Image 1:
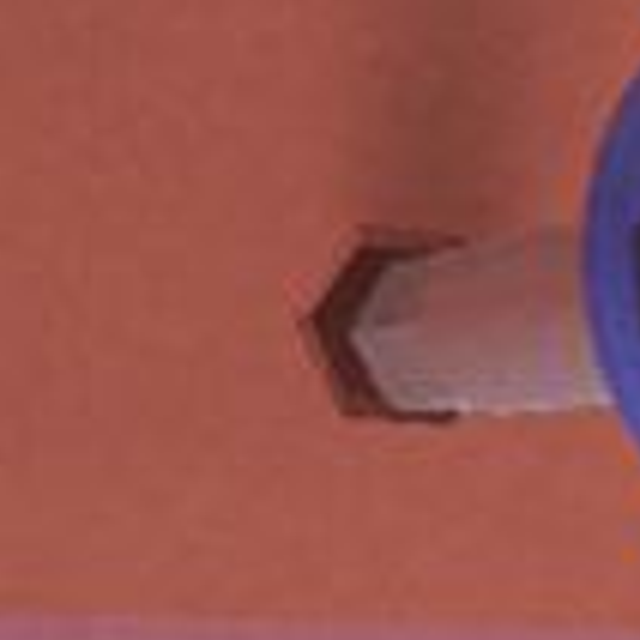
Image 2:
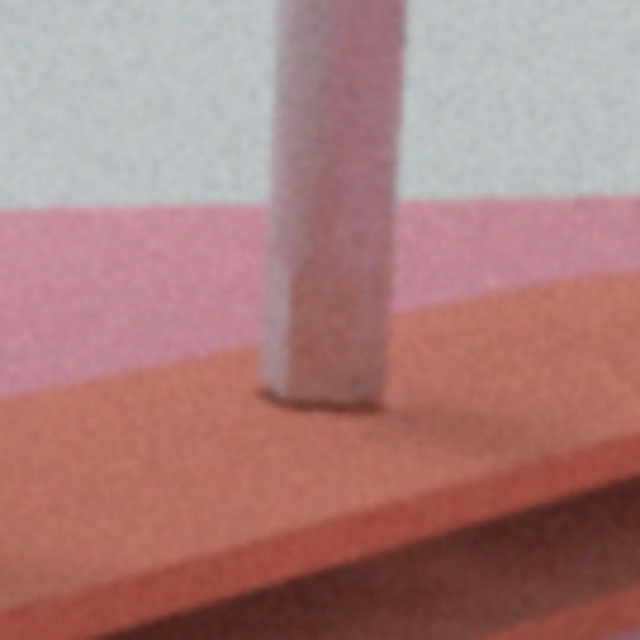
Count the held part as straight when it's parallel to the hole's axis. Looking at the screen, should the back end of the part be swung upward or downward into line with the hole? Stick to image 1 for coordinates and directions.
downward
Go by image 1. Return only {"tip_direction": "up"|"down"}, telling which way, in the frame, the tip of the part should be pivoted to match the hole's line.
{"tip_direction": "up"}
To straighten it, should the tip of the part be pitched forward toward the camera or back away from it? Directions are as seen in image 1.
The tip should be pitched back away from the camera.
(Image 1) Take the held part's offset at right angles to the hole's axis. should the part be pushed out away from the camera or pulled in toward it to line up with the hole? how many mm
pulled in toward the camera, 1.0 mm
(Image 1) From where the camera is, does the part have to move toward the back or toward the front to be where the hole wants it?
front
